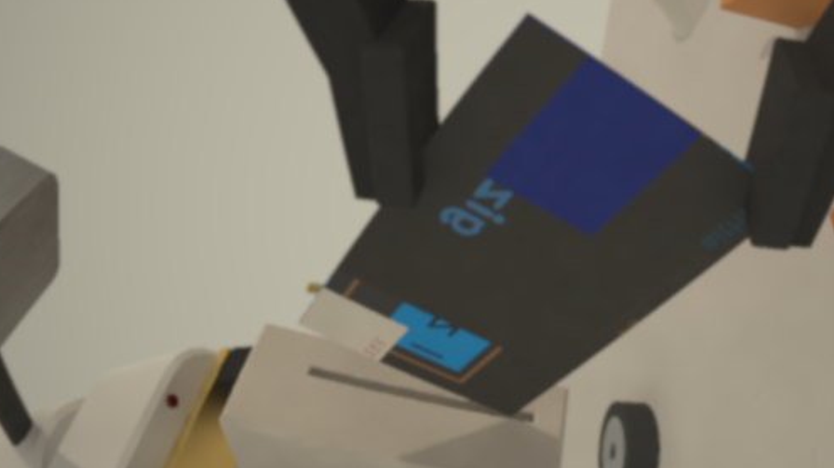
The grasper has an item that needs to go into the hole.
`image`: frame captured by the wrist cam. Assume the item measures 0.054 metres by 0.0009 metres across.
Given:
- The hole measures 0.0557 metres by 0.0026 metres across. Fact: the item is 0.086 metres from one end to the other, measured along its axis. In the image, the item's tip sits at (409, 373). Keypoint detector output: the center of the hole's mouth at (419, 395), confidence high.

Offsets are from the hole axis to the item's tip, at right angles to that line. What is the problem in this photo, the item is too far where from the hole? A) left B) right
A
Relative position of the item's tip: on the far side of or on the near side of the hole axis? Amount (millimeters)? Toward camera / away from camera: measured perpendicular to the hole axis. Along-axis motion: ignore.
Near side, 2.9 mm
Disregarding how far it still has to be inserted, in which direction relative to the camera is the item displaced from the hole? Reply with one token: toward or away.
toward
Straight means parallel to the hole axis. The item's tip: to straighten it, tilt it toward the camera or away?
Toward, by 7°.
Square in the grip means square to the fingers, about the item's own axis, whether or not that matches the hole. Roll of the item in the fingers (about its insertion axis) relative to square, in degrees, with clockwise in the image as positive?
-5°
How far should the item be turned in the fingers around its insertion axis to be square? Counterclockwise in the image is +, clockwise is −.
-5°
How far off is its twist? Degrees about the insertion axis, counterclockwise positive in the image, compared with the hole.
+5
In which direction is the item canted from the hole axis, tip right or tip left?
Left
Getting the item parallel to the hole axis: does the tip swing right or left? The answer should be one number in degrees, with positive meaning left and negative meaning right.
-26
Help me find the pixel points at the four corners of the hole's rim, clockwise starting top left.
(311, 365), (535, 413), (533, 422), (308, 374)
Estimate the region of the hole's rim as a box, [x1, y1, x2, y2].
[308, 365, 535, 422]
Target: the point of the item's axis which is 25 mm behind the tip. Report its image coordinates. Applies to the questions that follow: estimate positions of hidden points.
(464, 319)
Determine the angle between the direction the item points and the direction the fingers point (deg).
33°
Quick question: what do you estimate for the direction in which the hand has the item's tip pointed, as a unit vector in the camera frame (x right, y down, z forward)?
[-0.62, 0.59, 0.52]
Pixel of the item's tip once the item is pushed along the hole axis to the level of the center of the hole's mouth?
(409, 405)
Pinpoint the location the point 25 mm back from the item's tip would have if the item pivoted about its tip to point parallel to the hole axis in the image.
(410, 297)
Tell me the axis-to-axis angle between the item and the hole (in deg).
27°
